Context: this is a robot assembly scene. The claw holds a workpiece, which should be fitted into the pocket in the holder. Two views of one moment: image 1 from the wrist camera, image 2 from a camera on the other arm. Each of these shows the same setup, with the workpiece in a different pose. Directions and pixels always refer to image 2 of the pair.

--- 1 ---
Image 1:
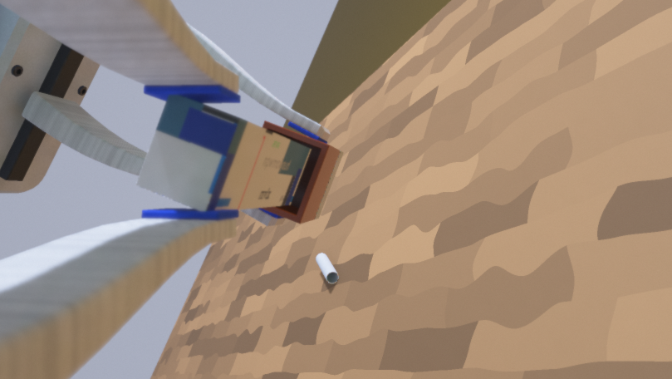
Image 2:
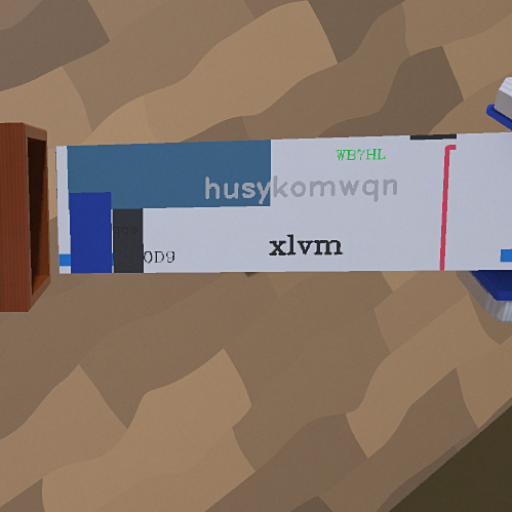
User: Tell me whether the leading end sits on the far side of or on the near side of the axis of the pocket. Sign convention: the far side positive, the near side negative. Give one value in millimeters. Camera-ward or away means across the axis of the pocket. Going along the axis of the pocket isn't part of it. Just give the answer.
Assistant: 0
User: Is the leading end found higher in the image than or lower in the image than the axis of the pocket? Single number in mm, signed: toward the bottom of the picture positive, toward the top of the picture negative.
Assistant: -1
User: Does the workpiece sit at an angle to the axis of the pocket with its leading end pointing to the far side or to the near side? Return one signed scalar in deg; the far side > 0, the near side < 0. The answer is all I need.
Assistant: 0.0
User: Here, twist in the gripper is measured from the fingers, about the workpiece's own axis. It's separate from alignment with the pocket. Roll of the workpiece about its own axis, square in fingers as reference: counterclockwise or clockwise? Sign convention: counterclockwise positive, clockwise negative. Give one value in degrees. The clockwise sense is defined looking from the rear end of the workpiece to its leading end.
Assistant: -20.0
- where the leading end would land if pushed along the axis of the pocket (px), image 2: (39,207)

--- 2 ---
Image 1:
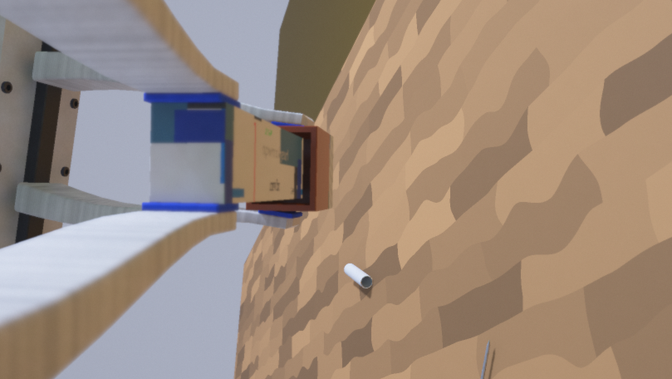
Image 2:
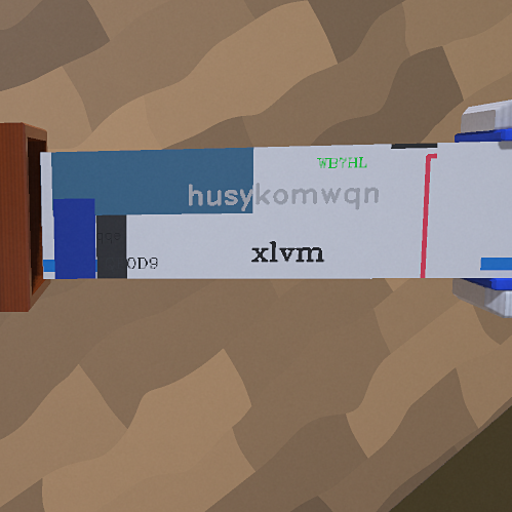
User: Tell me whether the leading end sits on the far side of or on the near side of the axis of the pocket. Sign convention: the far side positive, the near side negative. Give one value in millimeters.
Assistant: 0
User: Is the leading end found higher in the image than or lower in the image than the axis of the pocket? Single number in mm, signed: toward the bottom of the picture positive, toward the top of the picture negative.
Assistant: 0
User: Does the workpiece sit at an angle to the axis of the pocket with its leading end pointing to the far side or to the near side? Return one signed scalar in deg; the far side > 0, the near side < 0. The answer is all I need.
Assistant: 0.0
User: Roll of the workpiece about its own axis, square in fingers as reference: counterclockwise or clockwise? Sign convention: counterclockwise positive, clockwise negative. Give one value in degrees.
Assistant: 0.0
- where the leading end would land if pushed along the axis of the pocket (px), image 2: (39,213)

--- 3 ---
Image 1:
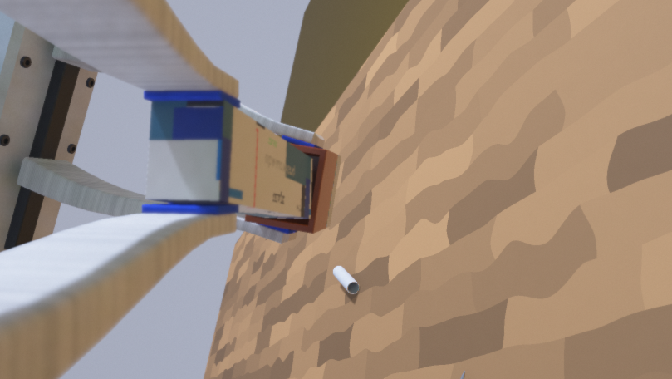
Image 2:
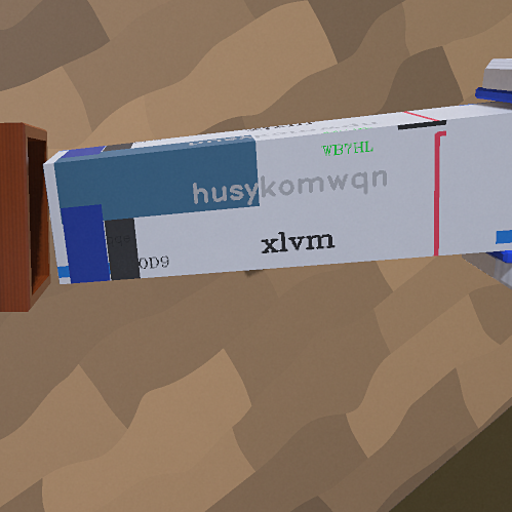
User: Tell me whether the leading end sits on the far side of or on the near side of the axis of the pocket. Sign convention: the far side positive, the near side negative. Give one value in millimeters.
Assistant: 2
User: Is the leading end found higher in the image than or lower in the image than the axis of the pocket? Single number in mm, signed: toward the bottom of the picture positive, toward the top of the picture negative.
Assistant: 0
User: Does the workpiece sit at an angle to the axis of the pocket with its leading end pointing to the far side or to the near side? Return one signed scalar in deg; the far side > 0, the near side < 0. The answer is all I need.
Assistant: 3.9
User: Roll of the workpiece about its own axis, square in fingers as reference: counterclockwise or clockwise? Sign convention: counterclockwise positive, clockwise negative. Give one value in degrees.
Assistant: 0.1
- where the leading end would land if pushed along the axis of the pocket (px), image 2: (41,215)

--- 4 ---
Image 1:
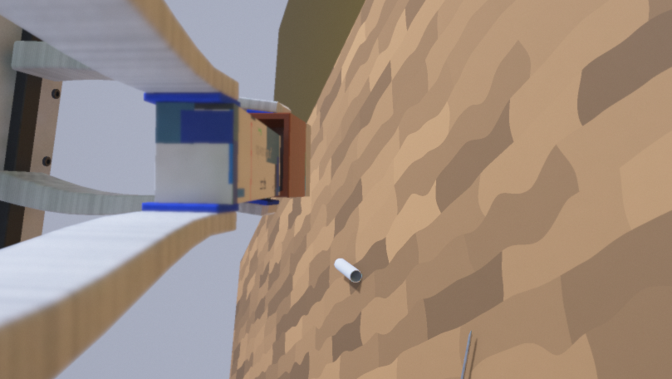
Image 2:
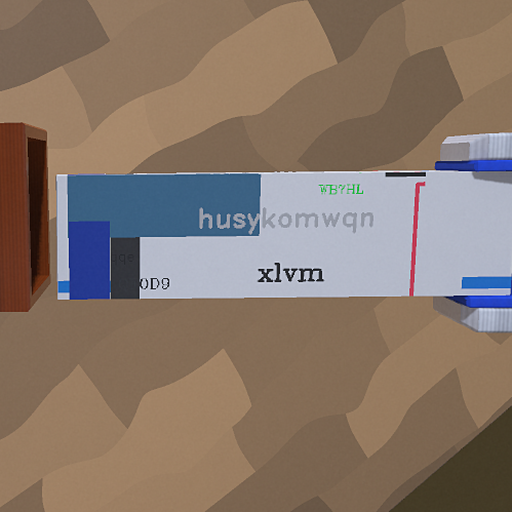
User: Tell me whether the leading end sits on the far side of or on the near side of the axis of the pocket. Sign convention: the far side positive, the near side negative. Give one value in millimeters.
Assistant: 2
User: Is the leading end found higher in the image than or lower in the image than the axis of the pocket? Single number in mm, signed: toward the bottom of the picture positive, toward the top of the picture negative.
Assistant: 4
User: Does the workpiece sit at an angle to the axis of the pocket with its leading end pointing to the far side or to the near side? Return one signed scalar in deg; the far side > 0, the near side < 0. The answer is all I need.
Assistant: -6.8
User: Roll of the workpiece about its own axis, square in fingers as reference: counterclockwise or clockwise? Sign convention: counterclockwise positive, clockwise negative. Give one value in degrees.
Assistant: 0.0
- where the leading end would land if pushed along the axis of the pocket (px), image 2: (41,233)

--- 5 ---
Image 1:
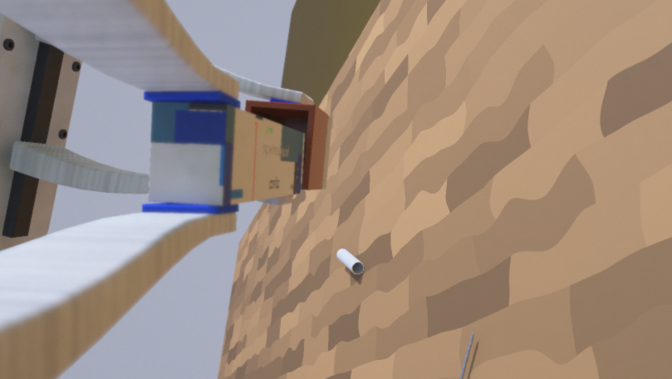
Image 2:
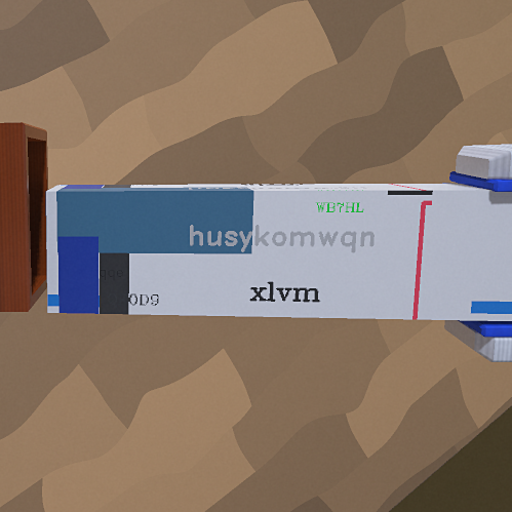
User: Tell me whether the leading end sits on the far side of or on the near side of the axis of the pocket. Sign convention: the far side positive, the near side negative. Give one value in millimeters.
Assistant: 3
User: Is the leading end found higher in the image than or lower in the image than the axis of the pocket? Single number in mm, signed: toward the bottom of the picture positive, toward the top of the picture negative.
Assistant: 6
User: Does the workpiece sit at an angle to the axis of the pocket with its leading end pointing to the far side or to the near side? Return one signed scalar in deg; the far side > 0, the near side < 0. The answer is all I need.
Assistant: -0.1
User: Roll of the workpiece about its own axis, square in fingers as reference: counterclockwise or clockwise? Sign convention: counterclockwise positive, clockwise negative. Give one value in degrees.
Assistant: -2.3
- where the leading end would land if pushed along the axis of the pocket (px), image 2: (42,245)

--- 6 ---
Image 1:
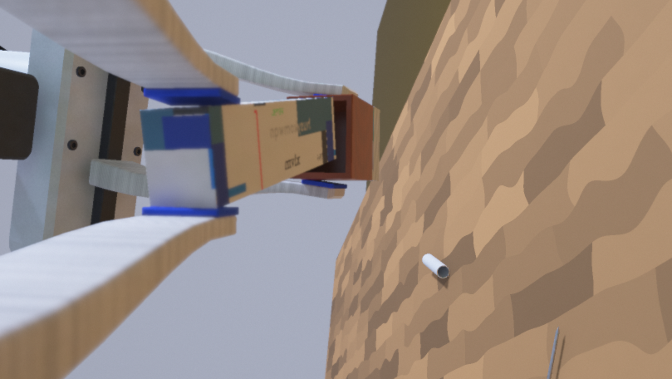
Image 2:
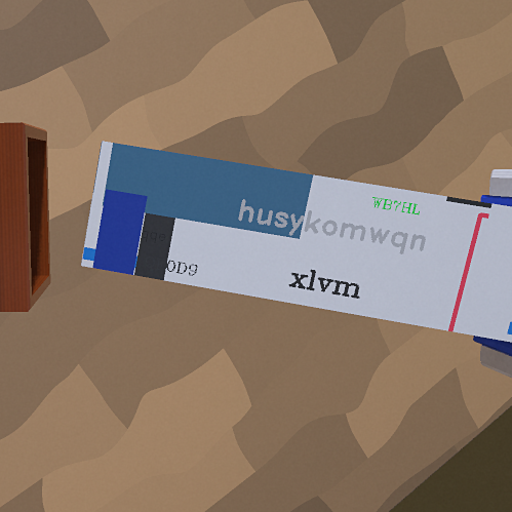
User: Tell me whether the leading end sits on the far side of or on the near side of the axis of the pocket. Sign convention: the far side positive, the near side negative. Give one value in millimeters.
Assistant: 1
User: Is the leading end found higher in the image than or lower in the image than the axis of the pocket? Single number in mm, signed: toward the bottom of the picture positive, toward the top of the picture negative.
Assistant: -2
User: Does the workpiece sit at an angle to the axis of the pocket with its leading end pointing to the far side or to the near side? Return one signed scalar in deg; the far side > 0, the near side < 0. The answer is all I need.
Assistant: -1.1
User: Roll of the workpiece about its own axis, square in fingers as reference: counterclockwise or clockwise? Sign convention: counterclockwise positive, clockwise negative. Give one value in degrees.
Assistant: 0.8
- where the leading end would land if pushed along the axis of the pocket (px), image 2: (40,201)
